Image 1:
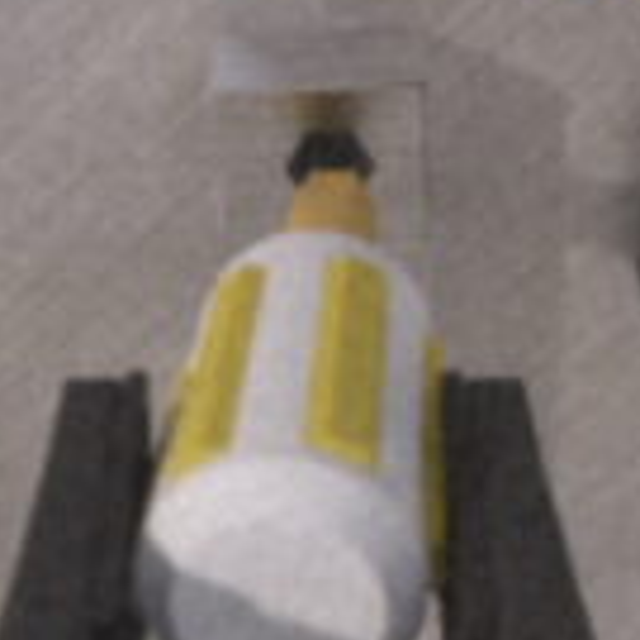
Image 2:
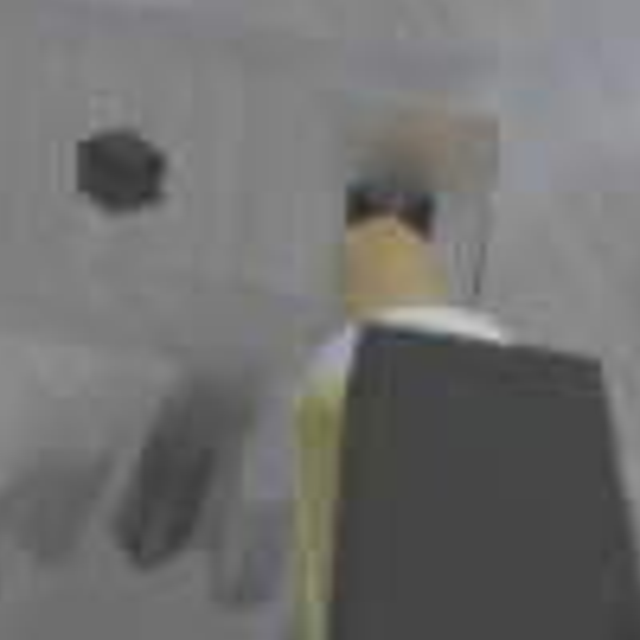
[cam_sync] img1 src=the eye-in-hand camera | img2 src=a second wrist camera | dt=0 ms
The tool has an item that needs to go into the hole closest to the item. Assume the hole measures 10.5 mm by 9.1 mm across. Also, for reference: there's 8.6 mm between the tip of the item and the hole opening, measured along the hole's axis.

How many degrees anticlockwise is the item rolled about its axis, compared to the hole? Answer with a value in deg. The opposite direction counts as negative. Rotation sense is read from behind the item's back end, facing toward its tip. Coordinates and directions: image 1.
-3
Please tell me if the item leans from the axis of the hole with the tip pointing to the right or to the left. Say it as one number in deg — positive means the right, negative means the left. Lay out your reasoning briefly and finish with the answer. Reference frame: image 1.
Tip at x=333, y=206
50 mm back along its center line: x=305, y=417
If it were straight, that would be at x=346, y=510
The difference has a component of 36.9 px to the left
At about 11.82 px/mm, that's 36.9 / 11.82 = 3.1 mm
Its back end leans asin(3.1 / 50) = 4° that way, so its tip points to the right
So: 4
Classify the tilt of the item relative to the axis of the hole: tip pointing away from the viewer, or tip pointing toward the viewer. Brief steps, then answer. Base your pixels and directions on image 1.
If it were straight, the item would be seen about 31° from end-on
It's seen about 21° from end-on
Its back end leans 31 - 21 = 10° toward the viewer, so its tip points away from the viewer
So: away
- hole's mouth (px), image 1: x=330, y=167
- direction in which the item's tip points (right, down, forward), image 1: [0.07, -0.27, 0.96]
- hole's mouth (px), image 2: x=388, y=216
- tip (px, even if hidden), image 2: x=380, y=255
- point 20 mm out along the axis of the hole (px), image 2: x=366, y=307
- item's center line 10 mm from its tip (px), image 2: x=390, y=299
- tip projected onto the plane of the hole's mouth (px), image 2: x=389, y=218
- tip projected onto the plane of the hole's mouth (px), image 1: x=332, y=166
